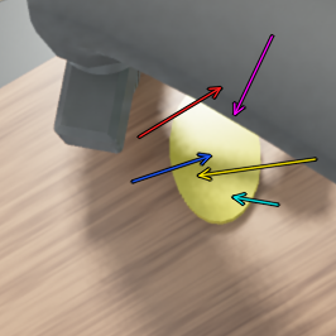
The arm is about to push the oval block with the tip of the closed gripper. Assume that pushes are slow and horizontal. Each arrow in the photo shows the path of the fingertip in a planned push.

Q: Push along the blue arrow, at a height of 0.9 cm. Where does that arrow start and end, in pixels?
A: From (132, 181) to (209, 156)

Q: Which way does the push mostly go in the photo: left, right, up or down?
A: right

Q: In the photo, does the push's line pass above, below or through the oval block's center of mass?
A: Through it

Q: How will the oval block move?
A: It slides along with almost no turn.
